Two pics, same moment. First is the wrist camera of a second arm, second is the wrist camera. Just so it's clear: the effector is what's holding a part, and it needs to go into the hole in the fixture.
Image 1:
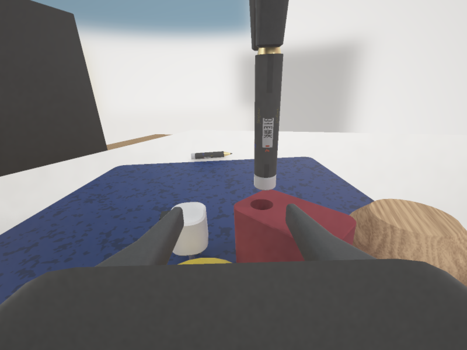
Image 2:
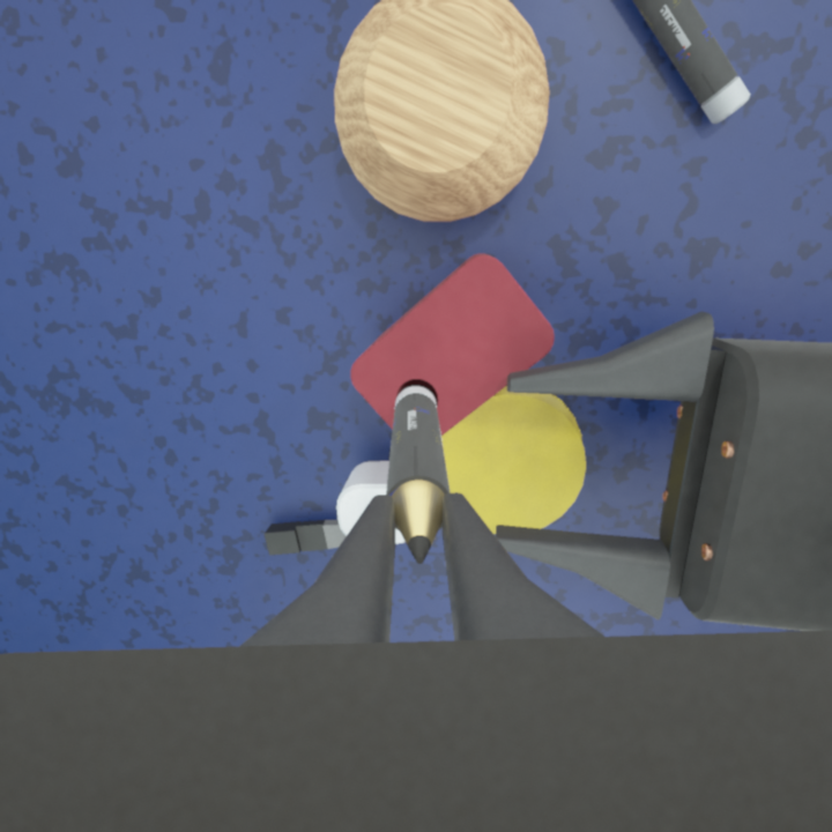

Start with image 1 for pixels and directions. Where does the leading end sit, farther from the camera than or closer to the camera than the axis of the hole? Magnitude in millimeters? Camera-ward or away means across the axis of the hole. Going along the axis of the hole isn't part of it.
closer, 0.5 mm
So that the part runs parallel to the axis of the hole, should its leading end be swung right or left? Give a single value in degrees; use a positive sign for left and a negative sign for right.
-1
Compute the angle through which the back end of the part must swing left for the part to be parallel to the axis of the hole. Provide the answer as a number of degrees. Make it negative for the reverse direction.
1
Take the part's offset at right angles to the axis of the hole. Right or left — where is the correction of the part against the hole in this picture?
Left
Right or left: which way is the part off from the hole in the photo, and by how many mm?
Right, 1.9 mm
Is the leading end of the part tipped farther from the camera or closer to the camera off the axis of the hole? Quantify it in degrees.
farther, 6°
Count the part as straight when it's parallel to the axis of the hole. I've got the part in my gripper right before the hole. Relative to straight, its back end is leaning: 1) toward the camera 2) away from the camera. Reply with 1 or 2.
1
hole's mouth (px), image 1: x=261, y=204
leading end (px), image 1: x=264, y=186
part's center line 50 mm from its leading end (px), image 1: x=267, y=106
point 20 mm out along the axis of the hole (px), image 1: x=261, y=176
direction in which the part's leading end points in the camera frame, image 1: [0.04, 0.90, 0.43]
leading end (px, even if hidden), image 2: x=415, y=405
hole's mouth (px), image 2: x=417, y=399
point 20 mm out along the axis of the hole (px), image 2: x=411, y=415
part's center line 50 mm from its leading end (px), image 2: x=417, y=460
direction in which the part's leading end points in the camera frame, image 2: [-0.01, -0.30, 0.95]
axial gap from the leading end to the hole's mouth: 13.8 mm
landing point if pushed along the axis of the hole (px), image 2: x=419, y=394
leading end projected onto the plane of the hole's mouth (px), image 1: x=264, y=204
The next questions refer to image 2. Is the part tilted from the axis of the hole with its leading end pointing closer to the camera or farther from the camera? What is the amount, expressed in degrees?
farther, 2°
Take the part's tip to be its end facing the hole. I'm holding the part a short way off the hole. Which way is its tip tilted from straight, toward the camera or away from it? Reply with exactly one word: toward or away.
away
